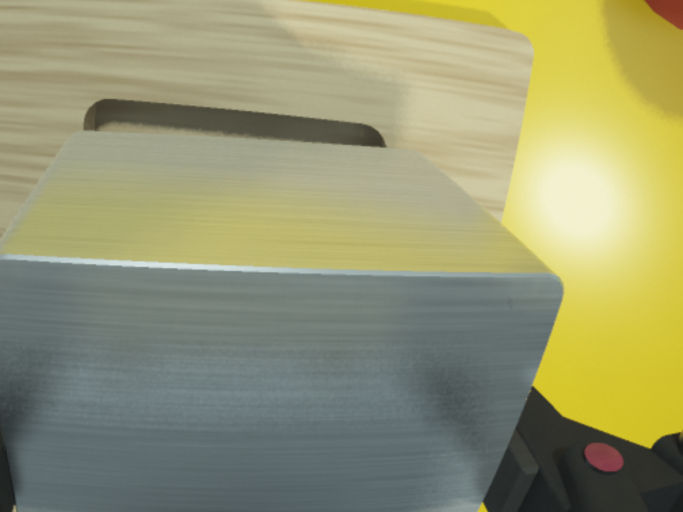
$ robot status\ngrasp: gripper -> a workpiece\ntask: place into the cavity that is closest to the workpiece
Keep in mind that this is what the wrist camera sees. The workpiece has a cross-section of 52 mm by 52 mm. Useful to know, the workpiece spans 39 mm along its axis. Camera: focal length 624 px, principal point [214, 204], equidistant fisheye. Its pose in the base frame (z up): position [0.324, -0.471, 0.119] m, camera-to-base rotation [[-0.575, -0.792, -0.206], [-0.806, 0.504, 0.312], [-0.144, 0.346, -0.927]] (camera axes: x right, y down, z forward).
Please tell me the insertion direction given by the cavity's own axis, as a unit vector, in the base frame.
[0.00, 0.00, -1.00]
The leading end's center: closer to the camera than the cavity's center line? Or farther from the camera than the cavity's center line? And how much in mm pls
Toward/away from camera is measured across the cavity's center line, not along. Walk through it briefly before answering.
Leading end at [238, 302], cavity at [222, 252]
Gap along the axis ≈ 27.8 mm
Pushed straight in, it lands at [253, 232]
Its miss has a component of 27.5 px closer to the camera
Scale that way ≈ 4.65 px/mm
Offset = 27.5 / 4.65 = 5.9 mm
=> Closer, 5.9 mm
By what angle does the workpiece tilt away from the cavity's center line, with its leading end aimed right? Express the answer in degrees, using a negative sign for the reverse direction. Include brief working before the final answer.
Leading end at [238, 302]
30 mm back along its center line: [256, 435]
If it were straight, that would be at [208, 431]
The difference has a component of 47.9 px right
At about 8.86 px/mm, that's 47.9 / 8.86 = 5.4 mm
Its rear end leans asin(5.4 / 30) = 10° that way, so its leading end points left
=> -10
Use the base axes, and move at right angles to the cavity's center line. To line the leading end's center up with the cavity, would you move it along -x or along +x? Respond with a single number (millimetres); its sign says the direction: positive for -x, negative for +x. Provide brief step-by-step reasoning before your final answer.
Move right ≈ -4.9 mm, along [-0.75, -0.66, 0.00]
Move farther from the camera ≈ 5.9 mm, along [-0.66, 0.75, 0.00]
x: -4.9 × -0.75 + 5.9 × -0.66 = -0.2 mm
=> +0.2
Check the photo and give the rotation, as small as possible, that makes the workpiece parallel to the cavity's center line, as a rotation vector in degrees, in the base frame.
[-8, 7, 0]
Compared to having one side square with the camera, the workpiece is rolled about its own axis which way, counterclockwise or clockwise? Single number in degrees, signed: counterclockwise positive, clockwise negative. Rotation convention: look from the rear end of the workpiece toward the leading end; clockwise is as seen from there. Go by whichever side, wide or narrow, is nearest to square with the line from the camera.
-12
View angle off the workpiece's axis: 31°
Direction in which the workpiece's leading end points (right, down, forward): [-0.04, -0.36, 0.93]
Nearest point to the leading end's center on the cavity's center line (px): [199, 325]
